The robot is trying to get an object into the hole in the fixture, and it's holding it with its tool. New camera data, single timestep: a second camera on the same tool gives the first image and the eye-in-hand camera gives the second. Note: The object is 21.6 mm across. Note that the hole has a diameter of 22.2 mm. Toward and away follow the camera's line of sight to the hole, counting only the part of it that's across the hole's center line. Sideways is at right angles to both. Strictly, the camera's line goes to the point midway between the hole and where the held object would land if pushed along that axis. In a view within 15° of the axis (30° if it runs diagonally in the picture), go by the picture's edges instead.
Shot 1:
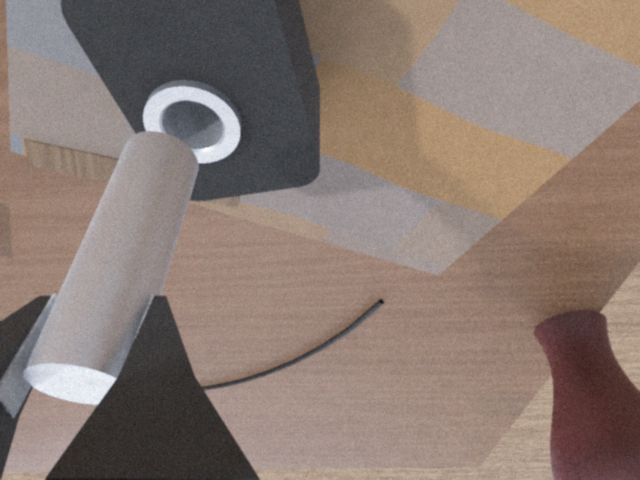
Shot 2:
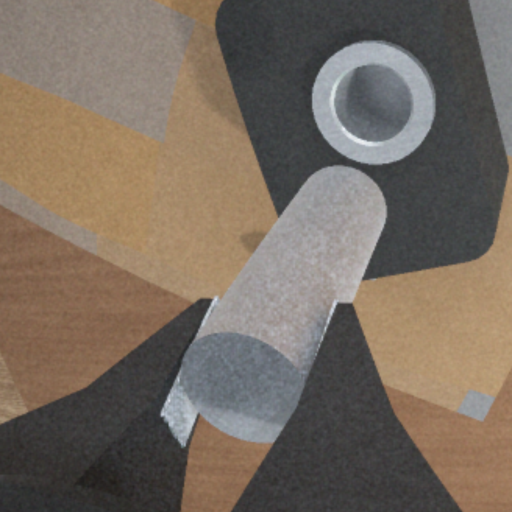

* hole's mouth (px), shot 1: (192, 127)
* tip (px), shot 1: (162, 159)
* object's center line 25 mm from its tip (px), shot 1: (138, 223)
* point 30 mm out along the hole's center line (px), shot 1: (177, 186)
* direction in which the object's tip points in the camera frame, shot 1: [0.05, -0.78, 0.62]
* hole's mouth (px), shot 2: (371, 104)
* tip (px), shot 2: (342, 208)
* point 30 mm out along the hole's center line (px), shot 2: (339, 139)
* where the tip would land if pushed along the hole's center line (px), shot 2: (377, 158)
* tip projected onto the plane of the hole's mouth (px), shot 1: (182, 90)
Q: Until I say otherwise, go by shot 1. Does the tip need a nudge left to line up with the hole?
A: no
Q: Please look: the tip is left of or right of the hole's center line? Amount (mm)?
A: 6.5 mm left
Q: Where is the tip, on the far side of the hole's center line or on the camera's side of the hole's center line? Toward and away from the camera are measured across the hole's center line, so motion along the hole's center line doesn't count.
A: camera's side
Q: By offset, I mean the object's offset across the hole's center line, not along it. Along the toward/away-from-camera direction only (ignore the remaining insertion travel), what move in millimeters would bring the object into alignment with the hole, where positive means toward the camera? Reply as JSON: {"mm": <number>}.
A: {"mm": -14.3}
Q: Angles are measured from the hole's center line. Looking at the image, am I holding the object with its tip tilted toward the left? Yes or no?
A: No
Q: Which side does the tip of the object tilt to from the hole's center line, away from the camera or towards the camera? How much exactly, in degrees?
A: 1.2 degrees towards
